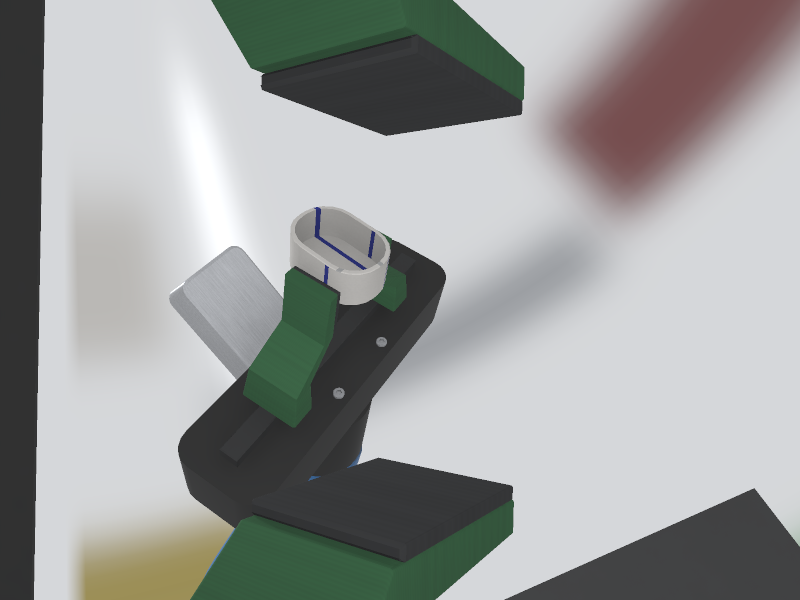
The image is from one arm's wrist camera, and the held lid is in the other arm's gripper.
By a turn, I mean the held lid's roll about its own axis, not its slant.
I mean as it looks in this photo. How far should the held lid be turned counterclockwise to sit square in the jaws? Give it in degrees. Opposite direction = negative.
7

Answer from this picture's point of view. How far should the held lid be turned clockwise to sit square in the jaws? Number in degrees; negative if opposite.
-7

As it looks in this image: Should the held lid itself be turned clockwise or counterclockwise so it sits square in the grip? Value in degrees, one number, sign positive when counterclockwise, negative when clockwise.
7
